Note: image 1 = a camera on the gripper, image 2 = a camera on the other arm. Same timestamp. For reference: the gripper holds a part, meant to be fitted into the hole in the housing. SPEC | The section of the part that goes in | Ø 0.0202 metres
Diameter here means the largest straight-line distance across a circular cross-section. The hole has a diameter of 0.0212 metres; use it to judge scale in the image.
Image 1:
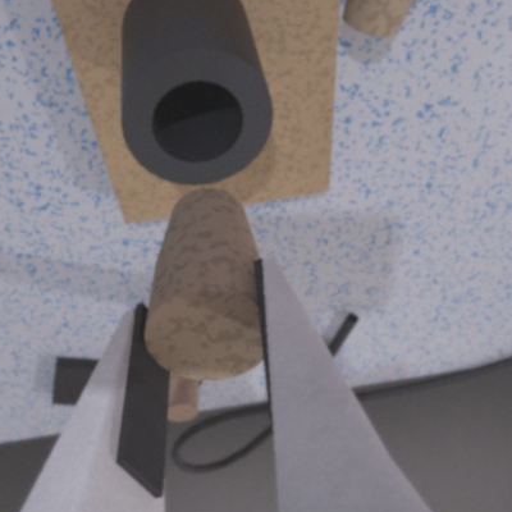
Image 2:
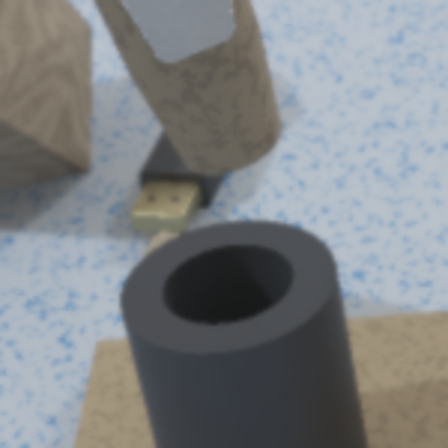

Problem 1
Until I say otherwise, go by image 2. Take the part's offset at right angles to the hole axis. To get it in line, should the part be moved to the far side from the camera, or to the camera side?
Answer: To the far side from the camera, 2 mm.
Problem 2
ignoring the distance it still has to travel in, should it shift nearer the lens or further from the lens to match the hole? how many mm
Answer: further from the lens, 2 mm
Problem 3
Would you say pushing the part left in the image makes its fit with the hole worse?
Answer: No
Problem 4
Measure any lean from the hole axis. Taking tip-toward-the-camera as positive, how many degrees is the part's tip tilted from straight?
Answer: -2 degrees
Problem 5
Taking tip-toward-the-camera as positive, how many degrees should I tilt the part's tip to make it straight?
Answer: 2 degrees
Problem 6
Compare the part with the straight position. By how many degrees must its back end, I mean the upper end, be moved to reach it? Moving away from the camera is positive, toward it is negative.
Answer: +2°
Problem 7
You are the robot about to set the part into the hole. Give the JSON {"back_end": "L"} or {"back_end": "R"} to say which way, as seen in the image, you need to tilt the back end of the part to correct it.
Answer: {"back_end": "R"}
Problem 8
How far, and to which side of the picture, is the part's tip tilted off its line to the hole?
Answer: 9° to the right
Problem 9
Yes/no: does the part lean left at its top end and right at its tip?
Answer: yes
